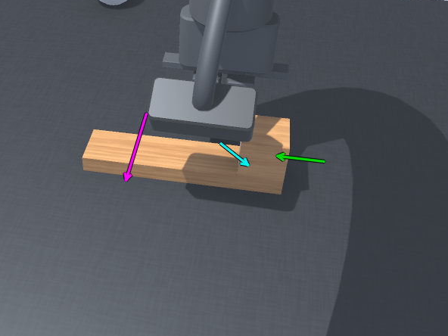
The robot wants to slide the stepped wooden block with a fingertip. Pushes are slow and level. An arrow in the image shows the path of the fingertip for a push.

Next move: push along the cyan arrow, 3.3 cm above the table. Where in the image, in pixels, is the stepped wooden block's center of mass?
(211, 156)

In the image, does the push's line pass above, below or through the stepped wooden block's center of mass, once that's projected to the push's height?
Through it

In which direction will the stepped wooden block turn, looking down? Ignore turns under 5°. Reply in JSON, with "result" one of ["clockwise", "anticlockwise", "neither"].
{"result": "neither"}
